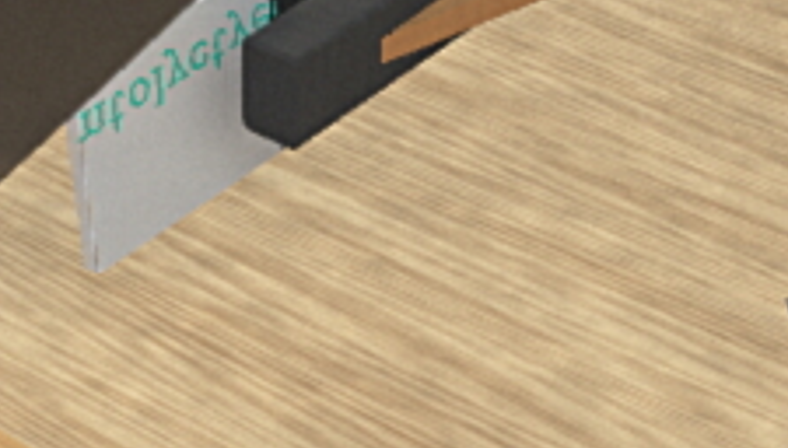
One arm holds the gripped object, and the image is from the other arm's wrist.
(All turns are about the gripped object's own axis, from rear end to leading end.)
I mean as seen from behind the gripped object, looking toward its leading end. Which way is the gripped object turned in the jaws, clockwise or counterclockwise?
clockwise
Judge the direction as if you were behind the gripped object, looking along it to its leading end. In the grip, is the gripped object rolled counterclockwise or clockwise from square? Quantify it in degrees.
6 deg clockwise
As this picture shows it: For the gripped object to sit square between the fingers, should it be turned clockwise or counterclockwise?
clockwise
